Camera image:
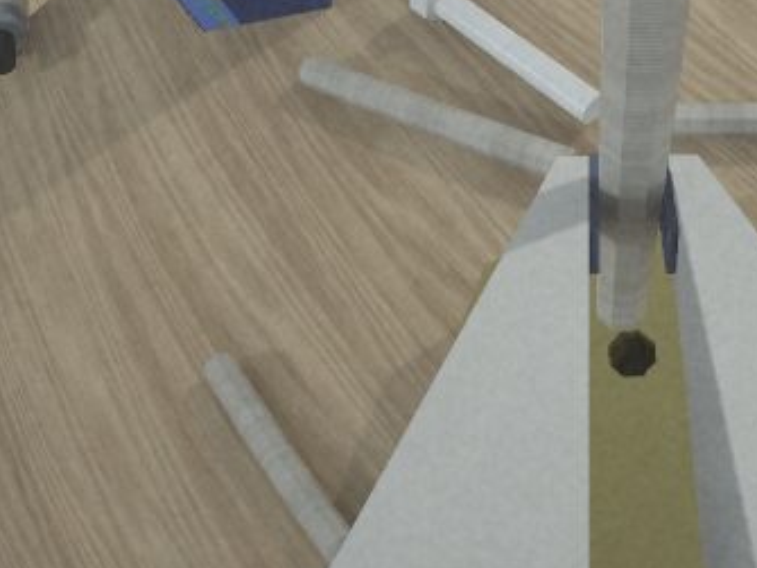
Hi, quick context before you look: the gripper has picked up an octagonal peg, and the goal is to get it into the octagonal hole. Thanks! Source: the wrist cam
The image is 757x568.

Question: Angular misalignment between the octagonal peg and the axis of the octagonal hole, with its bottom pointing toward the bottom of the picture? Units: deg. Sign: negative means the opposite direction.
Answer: 7
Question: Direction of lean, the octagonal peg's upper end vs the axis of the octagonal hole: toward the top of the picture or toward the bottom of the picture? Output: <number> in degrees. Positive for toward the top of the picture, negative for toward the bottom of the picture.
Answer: 7
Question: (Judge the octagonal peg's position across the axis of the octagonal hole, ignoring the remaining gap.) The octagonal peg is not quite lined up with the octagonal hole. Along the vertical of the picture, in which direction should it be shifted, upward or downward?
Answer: Downward
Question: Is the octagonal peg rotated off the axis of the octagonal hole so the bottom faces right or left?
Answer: left
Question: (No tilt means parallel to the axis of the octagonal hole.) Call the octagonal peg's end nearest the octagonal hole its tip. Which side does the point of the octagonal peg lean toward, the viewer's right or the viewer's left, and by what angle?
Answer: The viewer's left, 8°
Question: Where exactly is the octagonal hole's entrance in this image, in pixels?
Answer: (631, 353)
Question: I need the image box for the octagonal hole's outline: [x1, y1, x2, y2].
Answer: [607, 330, 655, 376]
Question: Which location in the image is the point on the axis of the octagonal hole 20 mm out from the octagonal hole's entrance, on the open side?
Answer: (621, 328)
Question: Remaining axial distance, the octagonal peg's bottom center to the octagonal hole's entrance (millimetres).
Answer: Can't tell exactly from nearly end-on: roughly 19 to 36 mm. A look from the side would settle it.
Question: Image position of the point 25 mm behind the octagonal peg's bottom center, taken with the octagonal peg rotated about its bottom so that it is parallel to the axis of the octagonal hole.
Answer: (602, 261)
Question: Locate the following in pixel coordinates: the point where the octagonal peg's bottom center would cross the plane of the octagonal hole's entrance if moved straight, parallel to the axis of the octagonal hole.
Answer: (632, 339)
